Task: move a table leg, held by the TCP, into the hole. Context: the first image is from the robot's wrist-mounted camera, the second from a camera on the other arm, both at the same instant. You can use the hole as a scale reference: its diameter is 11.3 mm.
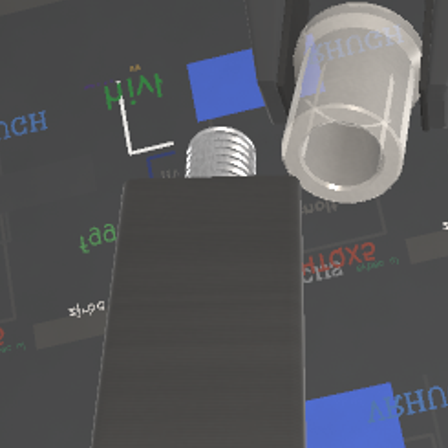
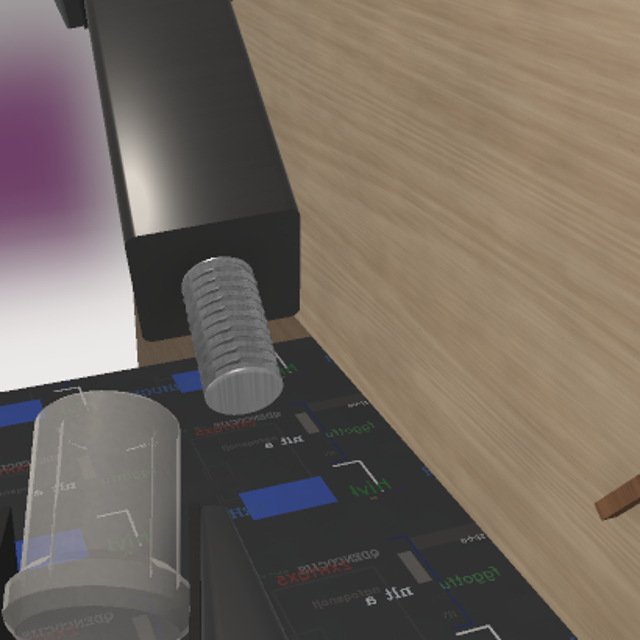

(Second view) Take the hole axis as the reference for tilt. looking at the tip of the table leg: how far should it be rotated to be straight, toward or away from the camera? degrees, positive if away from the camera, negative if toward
+2°
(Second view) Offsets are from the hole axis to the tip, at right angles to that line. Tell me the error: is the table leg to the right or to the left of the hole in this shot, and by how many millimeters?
To the right, 16.6 millimeters
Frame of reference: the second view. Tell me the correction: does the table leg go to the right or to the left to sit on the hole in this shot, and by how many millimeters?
To the left, 16.6 millimeters
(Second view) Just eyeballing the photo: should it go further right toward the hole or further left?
It should go further left.
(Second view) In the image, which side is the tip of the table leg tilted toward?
Right
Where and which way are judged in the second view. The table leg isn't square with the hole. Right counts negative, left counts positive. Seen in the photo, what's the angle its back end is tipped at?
9°
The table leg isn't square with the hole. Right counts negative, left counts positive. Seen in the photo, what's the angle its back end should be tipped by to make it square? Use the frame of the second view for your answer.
-9°
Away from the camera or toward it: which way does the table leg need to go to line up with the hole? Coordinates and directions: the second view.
away
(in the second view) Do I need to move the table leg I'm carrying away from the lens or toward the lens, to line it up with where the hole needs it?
I need to move it away from the lens.
